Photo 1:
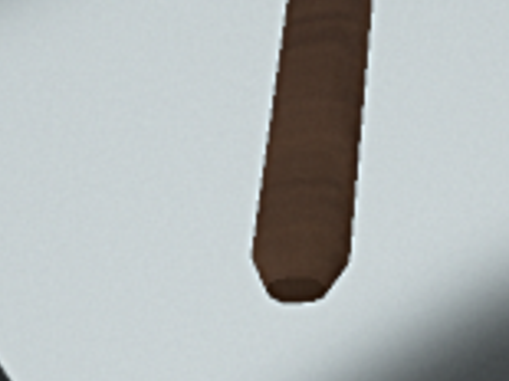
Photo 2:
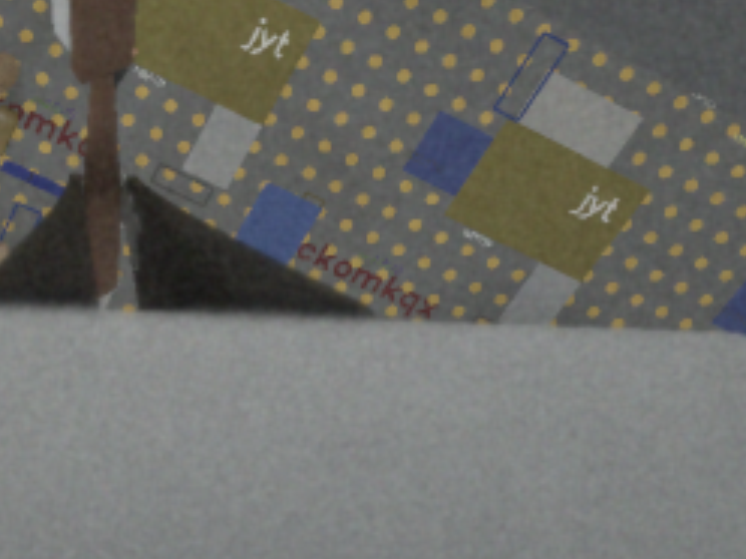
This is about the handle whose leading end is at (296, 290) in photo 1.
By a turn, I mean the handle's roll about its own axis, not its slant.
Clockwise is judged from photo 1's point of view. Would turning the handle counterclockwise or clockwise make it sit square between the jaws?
Counterclockwise

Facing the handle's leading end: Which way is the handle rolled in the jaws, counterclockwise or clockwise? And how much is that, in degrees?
Clockwise, 29°
